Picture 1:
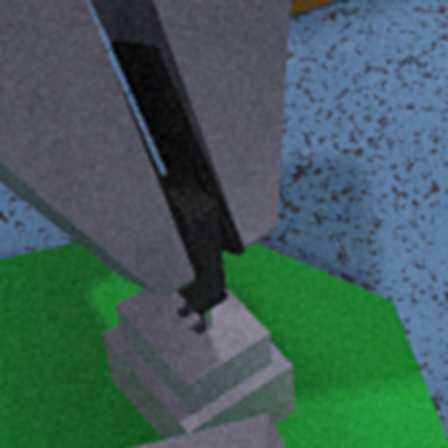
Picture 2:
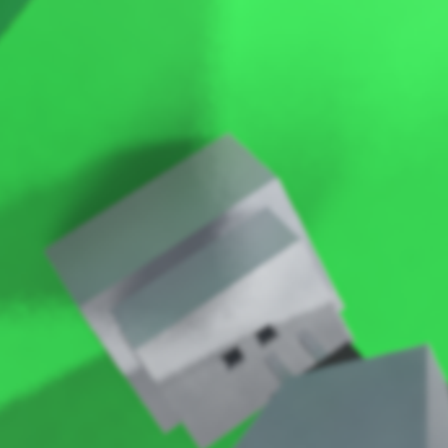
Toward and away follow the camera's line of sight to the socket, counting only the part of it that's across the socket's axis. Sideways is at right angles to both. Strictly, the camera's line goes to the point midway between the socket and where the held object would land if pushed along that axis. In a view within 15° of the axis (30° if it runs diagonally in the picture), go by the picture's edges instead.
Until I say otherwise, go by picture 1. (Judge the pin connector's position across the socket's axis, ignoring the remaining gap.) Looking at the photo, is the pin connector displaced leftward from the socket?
No
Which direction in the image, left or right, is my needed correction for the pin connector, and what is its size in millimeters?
Left, 1 mm
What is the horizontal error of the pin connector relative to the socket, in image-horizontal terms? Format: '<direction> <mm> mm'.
right 1 mm
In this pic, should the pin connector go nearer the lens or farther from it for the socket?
Farther
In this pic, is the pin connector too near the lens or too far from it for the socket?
Too near
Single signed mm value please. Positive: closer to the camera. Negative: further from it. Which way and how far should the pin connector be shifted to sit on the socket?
-2
